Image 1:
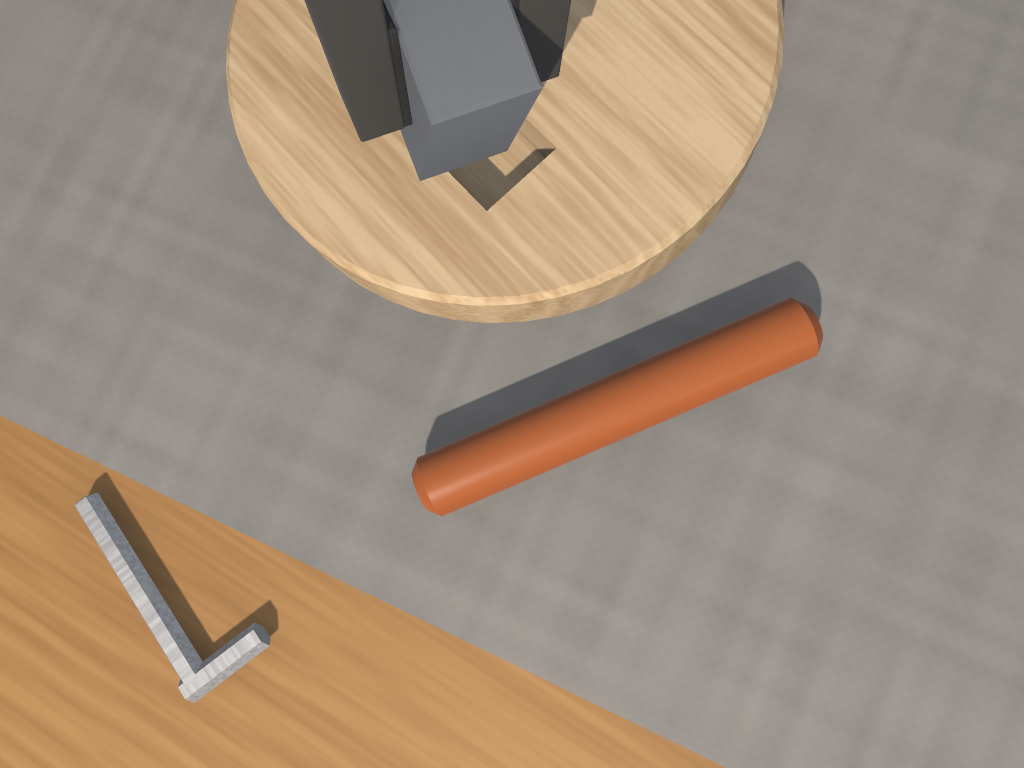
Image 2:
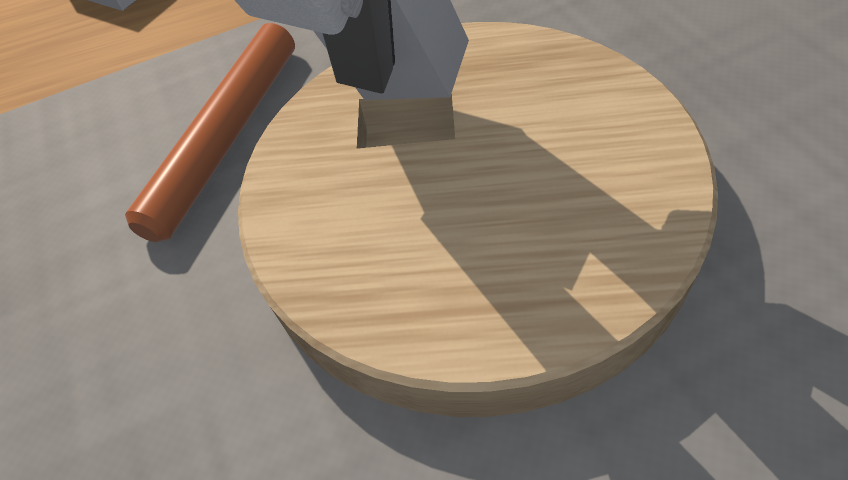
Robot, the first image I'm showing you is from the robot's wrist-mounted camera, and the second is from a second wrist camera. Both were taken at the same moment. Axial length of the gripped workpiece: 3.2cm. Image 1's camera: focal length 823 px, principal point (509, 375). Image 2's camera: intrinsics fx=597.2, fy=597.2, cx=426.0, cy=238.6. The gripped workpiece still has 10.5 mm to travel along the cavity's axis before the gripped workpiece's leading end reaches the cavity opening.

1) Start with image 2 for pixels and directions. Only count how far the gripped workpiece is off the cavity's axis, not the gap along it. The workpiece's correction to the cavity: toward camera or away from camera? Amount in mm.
Toward camera, 2.8 mm.

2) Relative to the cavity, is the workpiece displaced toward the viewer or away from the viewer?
Away from the viewer

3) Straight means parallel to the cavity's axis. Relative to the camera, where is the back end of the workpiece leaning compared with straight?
Toward the camera

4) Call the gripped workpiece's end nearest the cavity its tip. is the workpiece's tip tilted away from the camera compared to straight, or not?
yes

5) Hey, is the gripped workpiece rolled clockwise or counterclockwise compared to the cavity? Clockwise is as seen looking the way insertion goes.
clockwise

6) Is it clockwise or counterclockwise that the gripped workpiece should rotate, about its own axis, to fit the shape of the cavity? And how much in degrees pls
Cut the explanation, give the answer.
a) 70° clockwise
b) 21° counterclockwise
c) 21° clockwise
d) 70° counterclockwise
b

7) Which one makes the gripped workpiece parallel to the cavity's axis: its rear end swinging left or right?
right
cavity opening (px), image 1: (479, 136)
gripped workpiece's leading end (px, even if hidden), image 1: (440, 105)
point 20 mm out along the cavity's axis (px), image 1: (461, 78)
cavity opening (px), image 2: (405, 118)
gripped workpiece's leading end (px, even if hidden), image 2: (416, 72)
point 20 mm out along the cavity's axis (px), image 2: (392, 48)
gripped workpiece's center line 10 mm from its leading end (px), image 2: (397, 40)
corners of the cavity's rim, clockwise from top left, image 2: (359, 99), (451, 89), (455, 139), (356, 148)
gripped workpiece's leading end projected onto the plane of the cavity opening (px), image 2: (421, 107)
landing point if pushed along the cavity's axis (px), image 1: (451, 133)
